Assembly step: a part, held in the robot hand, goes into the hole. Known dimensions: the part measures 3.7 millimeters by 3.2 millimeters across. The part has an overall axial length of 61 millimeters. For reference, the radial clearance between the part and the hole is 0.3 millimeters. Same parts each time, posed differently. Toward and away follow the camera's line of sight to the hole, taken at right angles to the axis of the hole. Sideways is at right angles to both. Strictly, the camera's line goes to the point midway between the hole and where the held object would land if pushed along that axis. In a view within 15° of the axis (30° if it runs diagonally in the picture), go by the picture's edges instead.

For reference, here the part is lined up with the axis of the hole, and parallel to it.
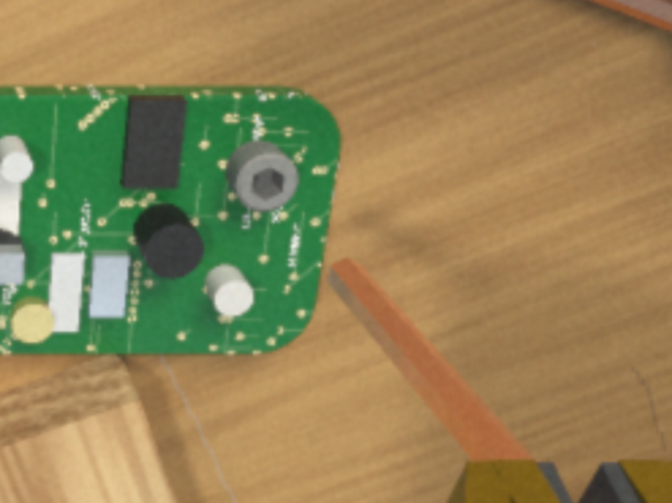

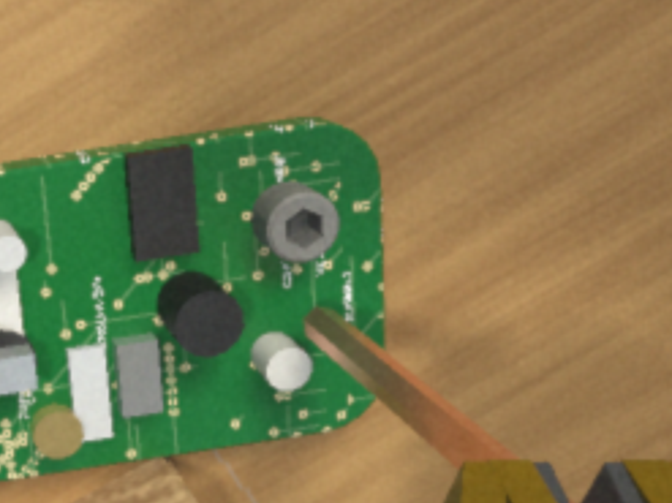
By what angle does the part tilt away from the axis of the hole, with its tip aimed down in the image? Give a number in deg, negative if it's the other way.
0
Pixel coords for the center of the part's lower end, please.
(318, 321)
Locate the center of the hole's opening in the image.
(304, 228)

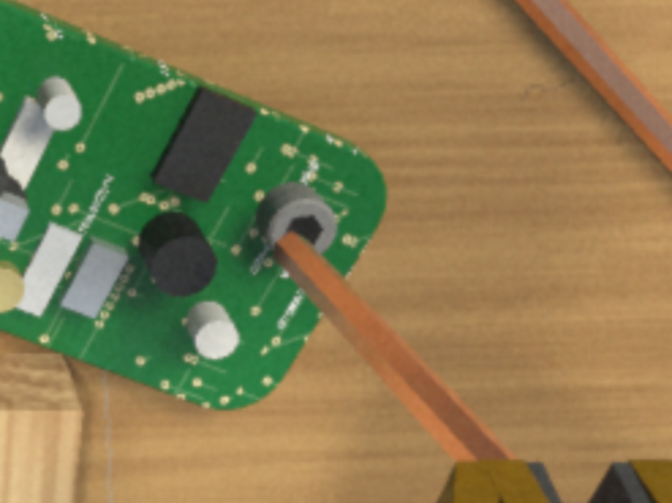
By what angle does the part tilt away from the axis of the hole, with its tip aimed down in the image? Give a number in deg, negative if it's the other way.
-3
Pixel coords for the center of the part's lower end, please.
(288, 247)
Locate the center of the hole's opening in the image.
(303, 232)

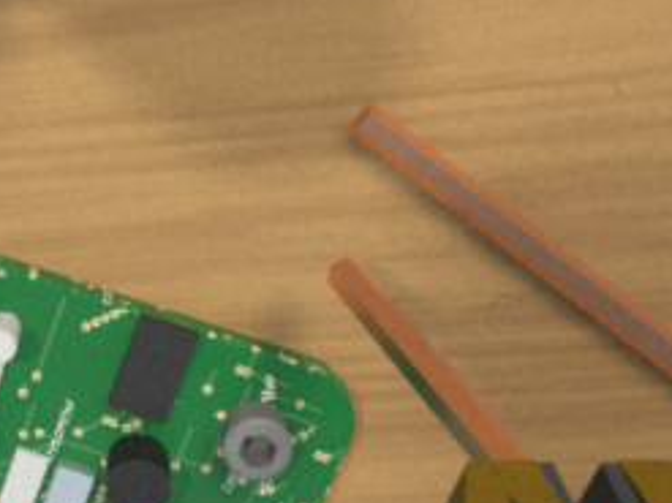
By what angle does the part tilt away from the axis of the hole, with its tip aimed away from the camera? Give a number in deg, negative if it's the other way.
-10
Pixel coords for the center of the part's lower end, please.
(343, 272)
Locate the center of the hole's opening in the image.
(257, 451)

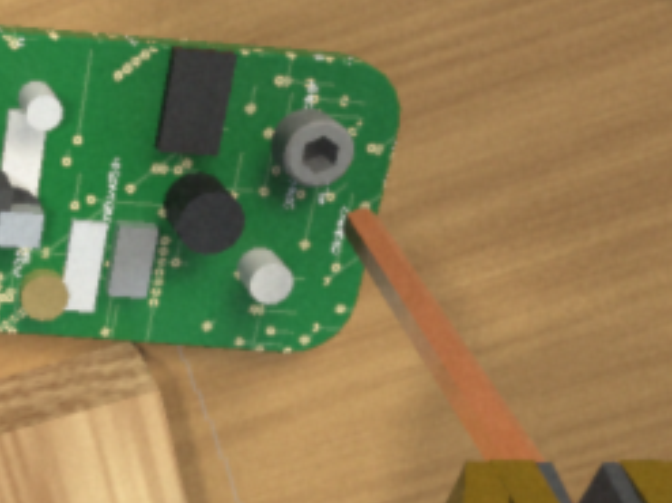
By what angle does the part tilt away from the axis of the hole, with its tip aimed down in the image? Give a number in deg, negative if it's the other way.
-10
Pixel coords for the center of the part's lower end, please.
(359, 222)
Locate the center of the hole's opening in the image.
(320, 155)

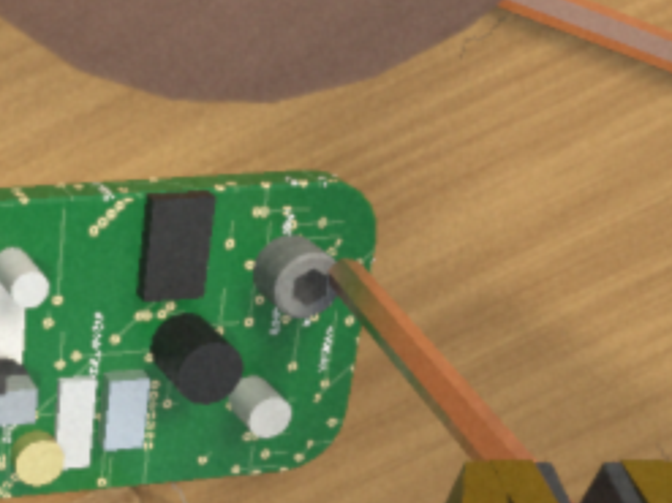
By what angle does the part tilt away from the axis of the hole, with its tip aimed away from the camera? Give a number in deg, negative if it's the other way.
8
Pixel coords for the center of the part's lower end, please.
(343, 272)
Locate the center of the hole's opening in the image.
(310, 287)

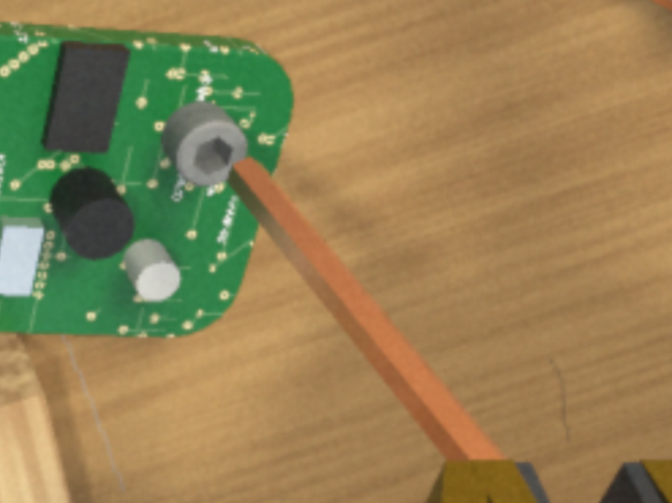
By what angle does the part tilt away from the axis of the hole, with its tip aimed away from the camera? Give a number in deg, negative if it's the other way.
-11
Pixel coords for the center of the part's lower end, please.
(242, 171)
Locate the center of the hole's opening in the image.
(212, 156)

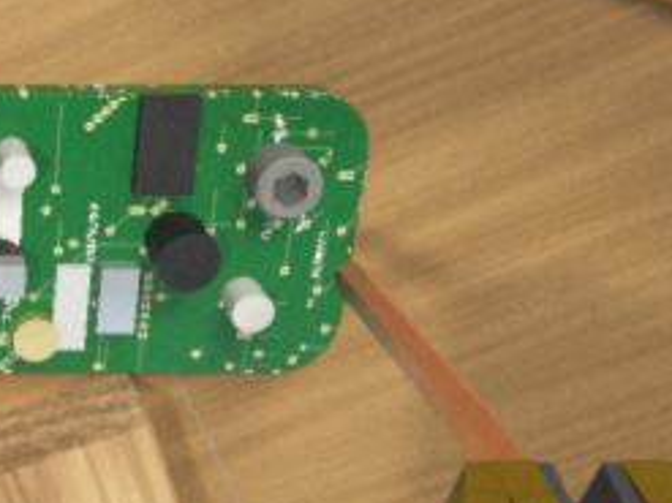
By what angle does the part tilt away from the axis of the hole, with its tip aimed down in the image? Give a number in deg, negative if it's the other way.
0
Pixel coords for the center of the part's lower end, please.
(349, 276)
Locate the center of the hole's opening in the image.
(290, 190)
